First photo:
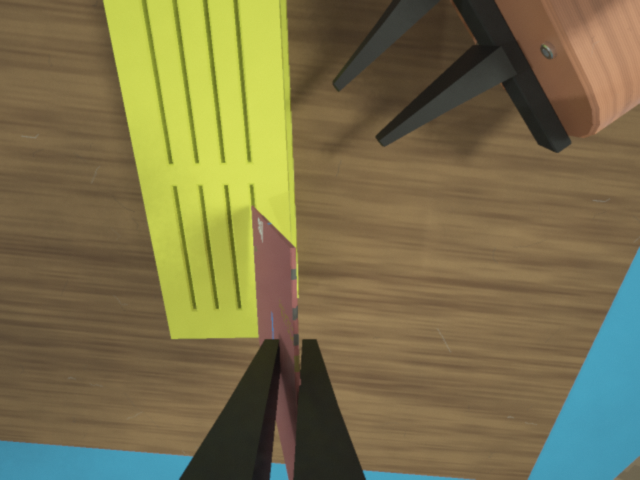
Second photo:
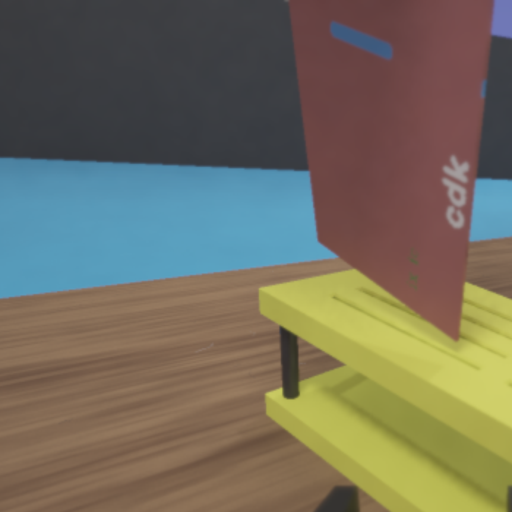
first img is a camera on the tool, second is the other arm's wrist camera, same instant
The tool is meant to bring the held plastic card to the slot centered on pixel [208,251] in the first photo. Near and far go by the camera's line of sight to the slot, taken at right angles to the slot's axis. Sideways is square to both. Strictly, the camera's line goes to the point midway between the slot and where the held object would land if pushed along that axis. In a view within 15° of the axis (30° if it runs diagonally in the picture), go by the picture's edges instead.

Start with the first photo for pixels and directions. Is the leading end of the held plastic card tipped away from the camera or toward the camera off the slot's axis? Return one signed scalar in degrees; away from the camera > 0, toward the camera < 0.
16
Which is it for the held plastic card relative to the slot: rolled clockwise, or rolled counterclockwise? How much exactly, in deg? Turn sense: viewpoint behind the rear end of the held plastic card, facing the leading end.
1° clockwise
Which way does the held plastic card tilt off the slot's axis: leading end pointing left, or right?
Left
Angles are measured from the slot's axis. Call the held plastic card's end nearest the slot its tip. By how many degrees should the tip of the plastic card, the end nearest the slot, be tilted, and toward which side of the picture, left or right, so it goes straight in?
7° to the right
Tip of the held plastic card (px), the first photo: (255, 274)
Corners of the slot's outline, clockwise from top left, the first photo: (197, 187), (202, 187), (218, 308), (215, 308)
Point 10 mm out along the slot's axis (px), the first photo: (202, 262)
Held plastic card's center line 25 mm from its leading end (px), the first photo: (262, 293)
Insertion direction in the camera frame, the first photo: [0.00, -0.38, 0.93]
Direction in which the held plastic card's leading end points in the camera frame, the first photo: [-0.23, -0.18, 0.96]
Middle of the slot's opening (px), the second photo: (449, 310)
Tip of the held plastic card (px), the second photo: (381, 287)
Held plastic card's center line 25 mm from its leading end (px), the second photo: (379, 196)
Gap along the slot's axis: 8.8 mm
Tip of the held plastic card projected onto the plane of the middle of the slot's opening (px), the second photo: (380, 319)
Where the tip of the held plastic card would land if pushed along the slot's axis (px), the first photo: (259, 264)
